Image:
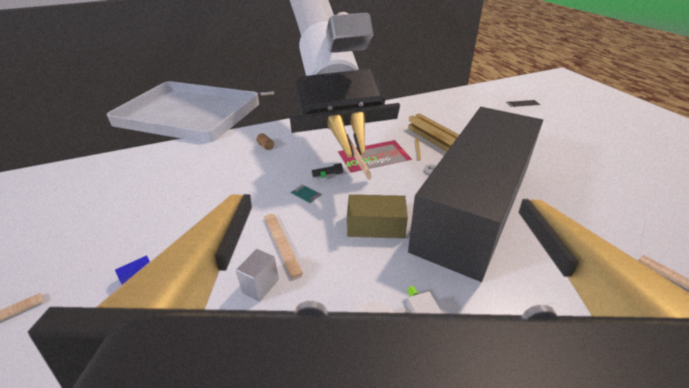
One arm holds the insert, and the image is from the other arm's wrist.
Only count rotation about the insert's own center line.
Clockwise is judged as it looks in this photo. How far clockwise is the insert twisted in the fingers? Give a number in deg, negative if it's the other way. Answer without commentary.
-12
